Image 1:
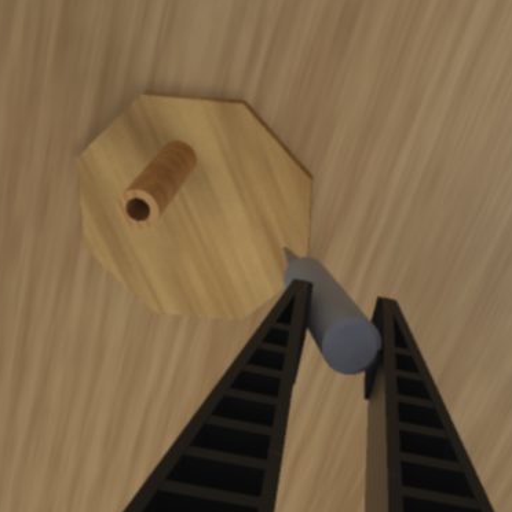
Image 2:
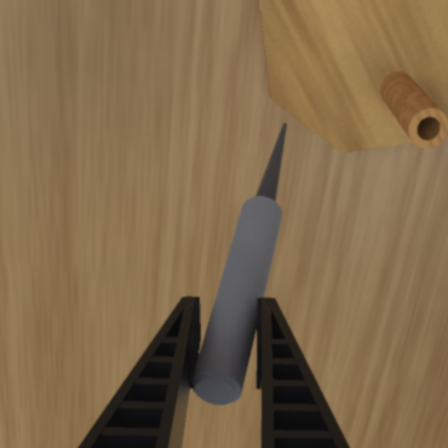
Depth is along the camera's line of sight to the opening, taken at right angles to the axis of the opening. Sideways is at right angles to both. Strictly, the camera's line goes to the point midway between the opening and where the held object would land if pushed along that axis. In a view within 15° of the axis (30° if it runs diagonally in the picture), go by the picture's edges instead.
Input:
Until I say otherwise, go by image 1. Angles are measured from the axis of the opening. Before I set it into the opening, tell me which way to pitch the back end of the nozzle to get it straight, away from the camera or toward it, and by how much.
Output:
Away from the camera by 18.8°
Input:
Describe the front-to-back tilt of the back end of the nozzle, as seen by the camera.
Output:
Leaning toward the camera
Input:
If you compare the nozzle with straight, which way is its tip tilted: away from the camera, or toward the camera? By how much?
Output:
Away from the camera, 18.8 degrees
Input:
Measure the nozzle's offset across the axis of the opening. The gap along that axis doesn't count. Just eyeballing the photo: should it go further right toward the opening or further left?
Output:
It should go further left.
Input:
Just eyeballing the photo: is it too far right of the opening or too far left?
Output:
It's too far right.
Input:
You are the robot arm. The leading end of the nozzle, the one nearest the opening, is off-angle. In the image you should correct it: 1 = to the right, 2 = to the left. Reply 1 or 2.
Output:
1
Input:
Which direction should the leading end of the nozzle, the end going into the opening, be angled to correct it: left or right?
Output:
right
